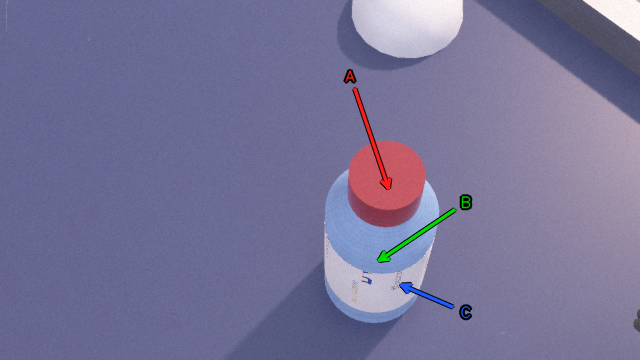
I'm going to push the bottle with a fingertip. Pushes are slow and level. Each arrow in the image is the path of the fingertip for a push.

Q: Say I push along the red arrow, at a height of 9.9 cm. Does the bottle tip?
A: Yes
